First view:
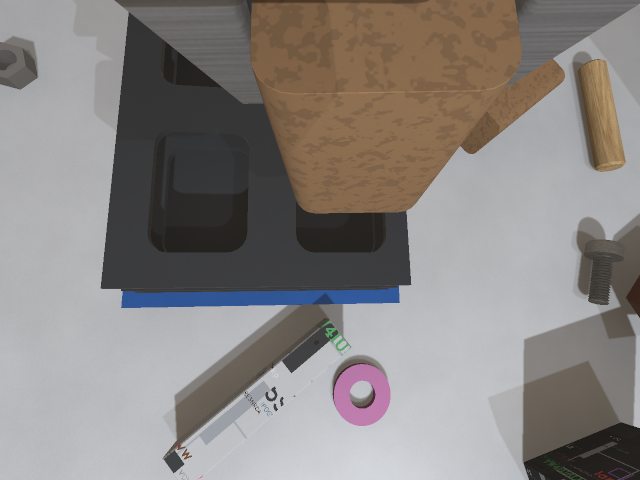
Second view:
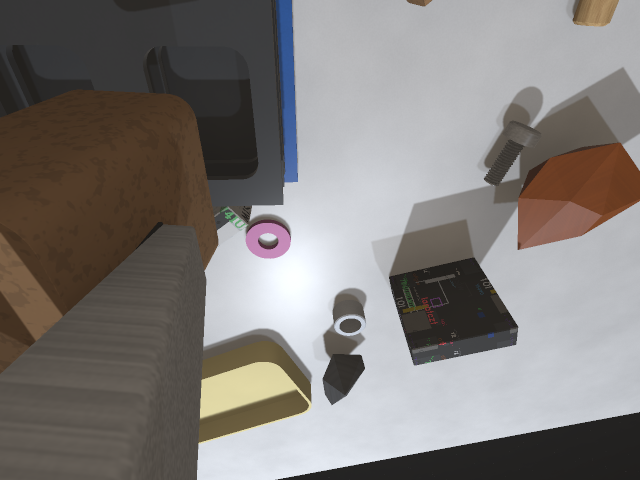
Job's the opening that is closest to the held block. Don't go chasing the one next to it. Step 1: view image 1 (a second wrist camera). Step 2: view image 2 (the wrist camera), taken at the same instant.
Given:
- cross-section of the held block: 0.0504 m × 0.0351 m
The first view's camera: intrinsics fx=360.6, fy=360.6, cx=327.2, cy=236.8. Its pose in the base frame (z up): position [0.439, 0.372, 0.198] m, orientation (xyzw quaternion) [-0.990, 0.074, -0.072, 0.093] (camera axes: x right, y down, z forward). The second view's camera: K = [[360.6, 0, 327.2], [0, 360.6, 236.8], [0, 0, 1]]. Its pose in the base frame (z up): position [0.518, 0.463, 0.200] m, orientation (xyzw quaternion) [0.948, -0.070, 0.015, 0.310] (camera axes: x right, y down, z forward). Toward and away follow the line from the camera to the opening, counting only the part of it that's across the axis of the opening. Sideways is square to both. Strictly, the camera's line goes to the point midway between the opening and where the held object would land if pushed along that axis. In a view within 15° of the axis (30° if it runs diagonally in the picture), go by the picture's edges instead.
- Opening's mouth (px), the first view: (340, 191)
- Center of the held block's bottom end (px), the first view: (355, 130)
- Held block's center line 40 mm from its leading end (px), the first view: (367, 23)
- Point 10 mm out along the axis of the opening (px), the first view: (344, 183)
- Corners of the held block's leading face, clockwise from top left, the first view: (295, 55), (410, 53), (420, 212), (294, 213)
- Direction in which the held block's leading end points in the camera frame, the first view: [0.01, 0.20, 0.98]
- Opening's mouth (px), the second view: (205, 120)
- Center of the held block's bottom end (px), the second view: (149, 182)
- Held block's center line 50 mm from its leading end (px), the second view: (16, 309)
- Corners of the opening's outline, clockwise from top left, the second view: (137, 46), (246, 46), (260, 179), (172, 180)
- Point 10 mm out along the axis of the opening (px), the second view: (200, 128)
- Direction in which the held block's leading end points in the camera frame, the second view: [0.07, -0.58, 0.81]
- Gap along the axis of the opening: 56 mm
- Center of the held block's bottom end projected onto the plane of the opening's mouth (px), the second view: (193, 120)
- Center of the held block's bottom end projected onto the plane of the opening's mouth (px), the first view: (329, 191)
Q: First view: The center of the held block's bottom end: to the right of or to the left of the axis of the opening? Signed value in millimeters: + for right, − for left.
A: -5
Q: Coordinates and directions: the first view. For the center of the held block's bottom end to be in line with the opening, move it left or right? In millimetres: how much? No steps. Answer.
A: Right, 5 mm
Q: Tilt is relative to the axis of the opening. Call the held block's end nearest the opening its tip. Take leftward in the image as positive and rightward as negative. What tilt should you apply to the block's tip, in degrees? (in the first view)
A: 7.6°
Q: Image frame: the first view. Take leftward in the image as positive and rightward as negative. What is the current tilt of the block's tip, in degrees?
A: -7.6°
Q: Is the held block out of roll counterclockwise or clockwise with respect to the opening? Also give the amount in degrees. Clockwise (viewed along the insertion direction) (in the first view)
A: Clockwise, 0.5°
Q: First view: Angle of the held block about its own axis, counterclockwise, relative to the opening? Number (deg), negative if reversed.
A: -0.5
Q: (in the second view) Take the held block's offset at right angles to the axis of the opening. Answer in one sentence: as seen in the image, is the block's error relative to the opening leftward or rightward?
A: Its error is leftward.
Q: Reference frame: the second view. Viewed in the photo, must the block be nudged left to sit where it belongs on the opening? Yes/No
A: No
